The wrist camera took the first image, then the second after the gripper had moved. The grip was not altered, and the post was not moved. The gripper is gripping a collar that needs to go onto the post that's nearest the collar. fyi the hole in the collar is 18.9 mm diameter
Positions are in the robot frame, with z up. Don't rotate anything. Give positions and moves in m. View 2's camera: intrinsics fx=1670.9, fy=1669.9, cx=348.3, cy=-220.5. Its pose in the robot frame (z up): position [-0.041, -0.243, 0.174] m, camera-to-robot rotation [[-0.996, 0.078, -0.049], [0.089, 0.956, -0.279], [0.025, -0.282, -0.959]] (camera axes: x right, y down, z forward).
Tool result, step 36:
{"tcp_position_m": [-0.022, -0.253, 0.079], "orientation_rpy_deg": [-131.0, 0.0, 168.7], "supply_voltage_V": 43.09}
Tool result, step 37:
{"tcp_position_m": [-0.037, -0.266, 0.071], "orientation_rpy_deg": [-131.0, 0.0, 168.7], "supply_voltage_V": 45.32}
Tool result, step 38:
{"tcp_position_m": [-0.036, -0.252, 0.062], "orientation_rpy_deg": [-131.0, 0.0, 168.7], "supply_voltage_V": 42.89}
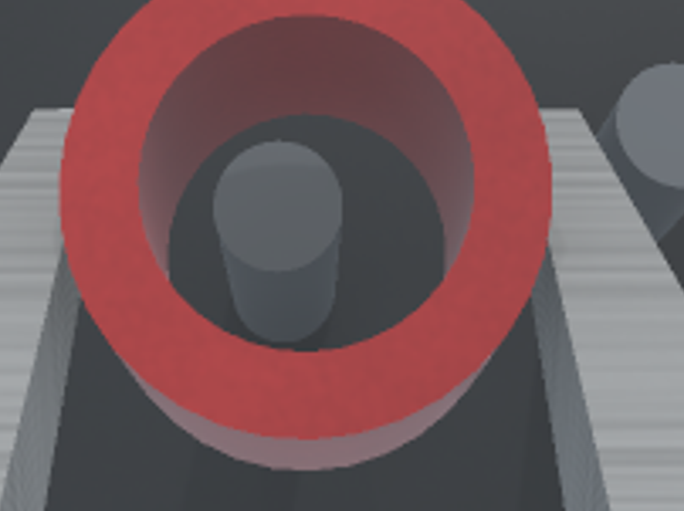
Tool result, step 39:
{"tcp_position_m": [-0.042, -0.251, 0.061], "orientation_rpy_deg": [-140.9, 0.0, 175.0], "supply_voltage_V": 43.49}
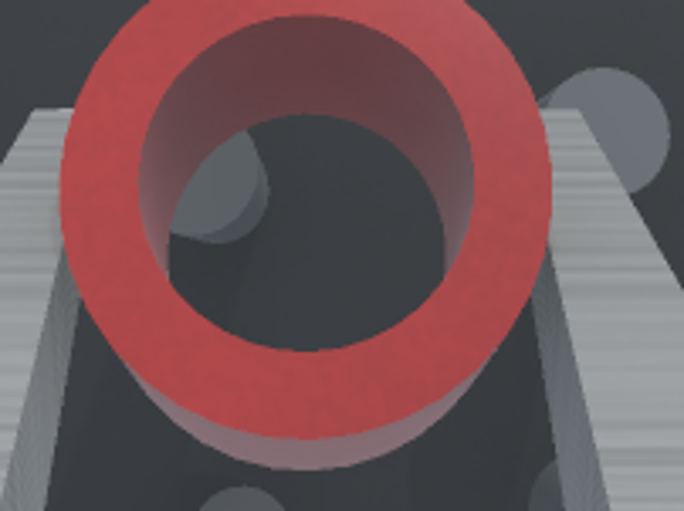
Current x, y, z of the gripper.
[-0.042, -0.251, 0.061]

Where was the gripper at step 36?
[-0.022, -0.253, 0.079]
